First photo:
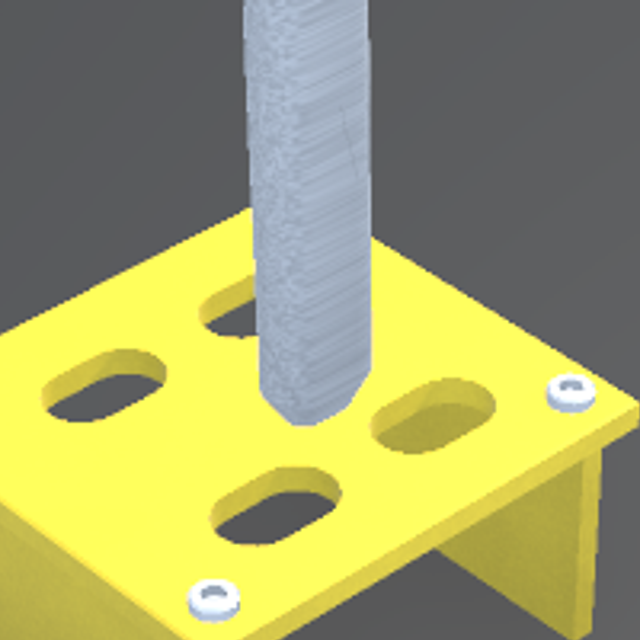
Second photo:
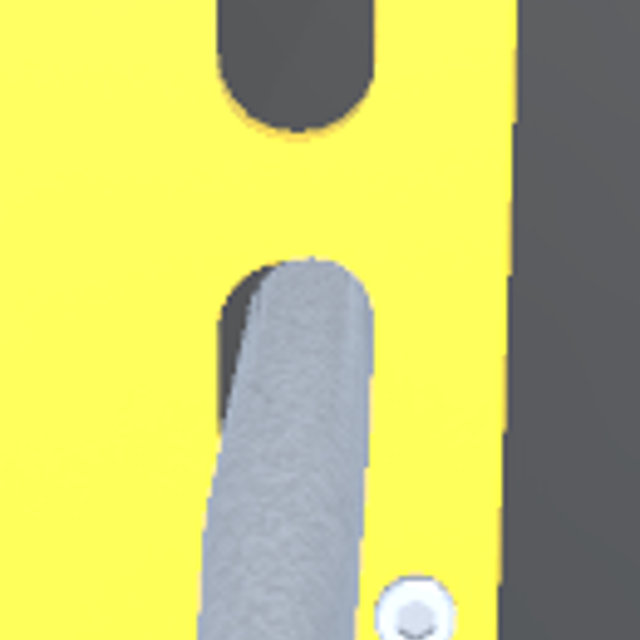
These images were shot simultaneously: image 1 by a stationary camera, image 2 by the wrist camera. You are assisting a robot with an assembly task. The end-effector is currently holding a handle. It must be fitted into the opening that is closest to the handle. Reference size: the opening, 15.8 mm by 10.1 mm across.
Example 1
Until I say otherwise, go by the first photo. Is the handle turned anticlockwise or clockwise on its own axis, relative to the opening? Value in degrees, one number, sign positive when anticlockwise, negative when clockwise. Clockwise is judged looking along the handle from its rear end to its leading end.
-0.7
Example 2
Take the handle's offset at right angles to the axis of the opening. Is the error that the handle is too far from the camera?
Yes
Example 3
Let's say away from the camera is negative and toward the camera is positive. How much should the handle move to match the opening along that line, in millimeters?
+2.1 mm
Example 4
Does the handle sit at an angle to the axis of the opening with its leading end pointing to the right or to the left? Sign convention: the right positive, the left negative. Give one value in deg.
0.3
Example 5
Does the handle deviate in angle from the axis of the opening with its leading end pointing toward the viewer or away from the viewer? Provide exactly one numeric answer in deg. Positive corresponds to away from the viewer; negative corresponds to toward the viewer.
-0.4
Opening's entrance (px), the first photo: [275, 505]
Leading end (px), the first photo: [317, 408]
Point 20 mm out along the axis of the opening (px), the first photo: [270, 352]
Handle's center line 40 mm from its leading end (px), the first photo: [307, 70]
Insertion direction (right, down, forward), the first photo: [0.02, 0.69, 0.72]
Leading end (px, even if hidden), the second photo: [312, 349]
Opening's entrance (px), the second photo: [293, 381]
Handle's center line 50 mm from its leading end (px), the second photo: [276, 606]
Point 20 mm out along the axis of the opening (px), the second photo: [283, 467]
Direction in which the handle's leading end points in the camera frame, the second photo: [0.03, -0.41, 0.91]
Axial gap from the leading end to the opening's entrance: 11.2 mm
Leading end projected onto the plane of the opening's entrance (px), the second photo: [317, 306]
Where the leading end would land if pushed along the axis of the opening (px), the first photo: [318, 491]
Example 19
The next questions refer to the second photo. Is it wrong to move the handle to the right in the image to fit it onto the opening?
Yes
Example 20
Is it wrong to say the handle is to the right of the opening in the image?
No
